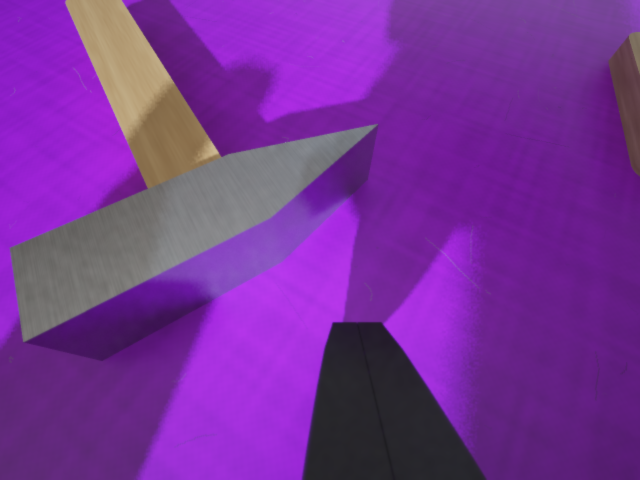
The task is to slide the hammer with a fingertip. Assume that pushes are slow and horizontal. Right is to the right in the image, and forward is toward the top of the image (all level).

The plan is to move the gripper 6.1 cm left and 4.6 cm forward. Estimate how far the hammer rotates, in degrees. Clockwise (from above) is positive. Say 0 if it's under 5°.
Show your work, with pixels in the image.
The push goes from (355, 343) to (186, 214).
In the image, it goes mostly left.
The center of mass is at (198, 218). Projected to the push's height, it's at (201, 222).
The push's line passes through the center of mass.
Pushing left, through the center of mass, slides it with almost no turn.
Answer: 0
